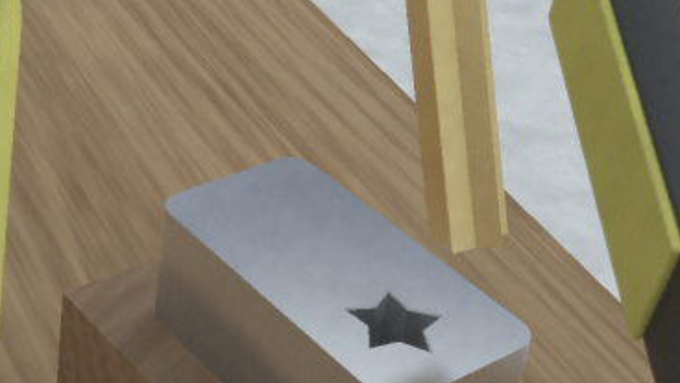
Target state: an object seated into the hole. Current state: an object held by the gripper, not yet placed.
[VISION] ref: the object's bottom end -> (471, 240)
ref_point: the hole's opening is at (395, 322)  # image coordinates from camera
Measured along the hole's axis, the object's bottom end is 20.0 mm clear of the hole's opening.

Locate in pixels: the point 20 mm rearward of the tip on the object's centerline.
(461, 140)
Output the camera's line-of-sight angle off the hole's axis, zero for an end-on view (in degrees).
52.5
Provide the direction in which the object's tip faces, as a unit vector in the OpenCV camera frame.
[0.13, 0.98, 0.14]
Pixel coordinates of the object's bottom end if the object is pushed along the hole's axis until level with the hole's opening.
(453, 322)
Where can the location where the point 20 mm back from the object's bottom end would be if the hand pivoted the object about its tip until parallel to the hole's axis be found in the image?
(490, 153)
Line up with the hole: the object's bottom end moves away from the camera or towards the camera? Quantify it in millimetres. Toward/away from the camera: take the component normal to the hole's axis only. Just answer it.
4.5 mm towards
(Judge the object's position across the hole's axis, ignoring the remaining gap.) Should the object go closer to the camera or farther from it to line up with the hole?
Closer
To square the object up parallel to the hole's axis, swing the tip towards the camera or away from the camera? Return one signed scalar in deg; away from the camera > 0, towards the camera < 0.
15.4
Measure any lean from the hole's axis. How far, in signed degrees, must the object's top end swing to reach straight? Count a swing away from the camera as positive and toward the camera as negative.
-15.4°
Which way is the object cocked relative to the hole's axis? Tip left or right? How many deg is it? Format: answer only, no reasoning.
16.3° right
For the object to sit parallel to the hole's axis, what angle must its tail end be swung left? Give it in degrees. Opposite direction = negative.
-16.3
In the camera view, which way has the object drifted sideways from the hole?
To the right
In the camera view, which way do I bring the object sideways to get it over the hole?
To the left
